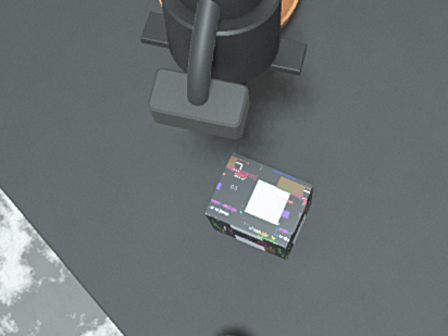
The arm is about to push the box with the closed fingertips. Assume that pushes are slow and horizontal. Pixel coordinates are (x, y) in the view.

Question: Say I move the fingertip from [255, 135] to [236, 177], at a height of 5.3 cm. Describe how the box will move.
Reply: It slides, and turns counterclockwise by about 15° (seen from above).
